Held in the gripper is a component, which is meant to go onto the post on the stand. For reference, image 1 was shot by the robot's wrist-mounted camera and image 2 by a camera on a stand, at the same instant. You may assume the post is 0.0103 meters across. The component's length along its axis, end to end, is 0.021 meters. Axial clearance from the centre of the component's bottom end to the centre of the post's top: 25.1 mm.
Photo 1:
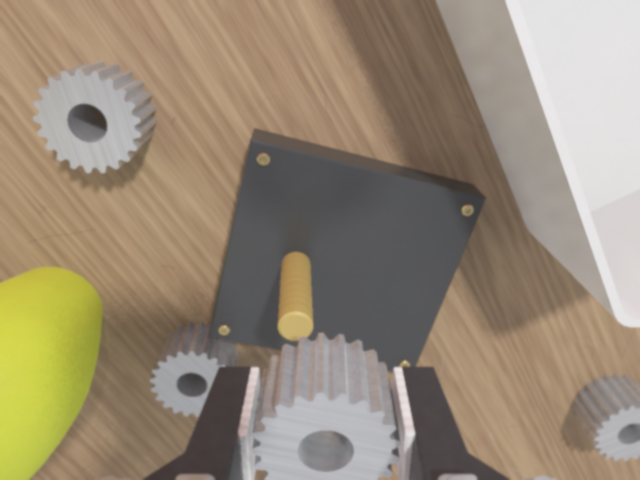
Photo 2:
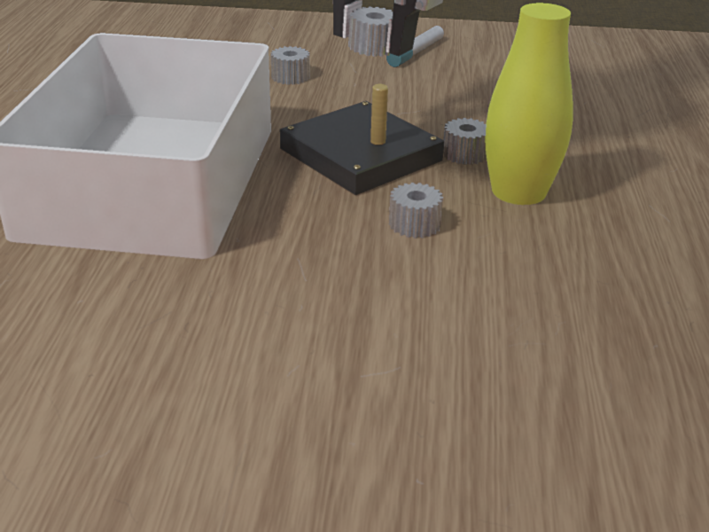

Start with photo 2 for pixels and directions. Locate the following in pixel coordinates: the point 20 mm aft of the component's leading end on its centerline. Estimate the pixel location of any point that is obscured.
(375, 16)
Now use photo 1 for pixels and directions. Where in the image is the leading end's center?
(325, 386)
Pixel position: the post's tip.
(295, 327)
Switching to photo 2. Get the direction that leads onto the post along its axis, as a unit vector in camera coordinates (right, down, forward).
[-0.02, 0.82, 0.57]
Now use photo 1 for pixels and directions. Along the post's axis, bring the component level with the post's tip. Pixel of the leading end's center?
(321, 329)
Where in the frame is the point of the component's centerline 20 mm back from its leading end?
(325, 448)
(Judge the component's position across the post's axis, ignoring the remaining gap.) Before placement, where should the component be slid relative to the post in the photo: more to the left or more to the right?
It should be slid more to the left.
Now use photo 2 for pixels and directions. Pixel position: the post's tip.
(380, 86)
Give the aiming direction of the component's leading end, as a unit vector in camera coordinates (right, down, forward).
[-0.06, 0.81, 0.59]
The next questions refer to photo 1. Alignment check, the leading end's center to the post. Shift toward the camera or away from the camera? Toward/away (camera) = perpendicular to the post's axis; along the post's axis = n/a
toward
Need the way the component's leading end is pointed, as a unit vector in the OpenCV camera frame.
[0.00, -0.42, 0.91]
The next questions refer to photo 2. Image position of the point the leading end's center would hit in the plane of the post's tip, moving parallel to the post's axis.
(371, 83)
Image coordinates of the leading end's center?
(372, 46)
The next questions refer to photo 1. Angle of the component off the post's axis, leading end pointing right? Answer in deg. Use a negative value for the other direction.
3
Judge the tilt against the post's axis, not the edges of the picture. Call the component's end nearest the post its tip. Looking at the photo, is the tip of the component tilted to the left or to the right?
To the right.
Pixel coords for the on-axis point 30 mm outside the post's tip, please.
(295, 398)
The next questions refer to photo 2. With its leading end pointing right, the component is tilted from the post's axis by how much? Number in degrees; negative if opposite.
-3
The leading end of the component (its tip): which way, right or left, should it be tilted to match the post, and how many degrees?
Right, 3°
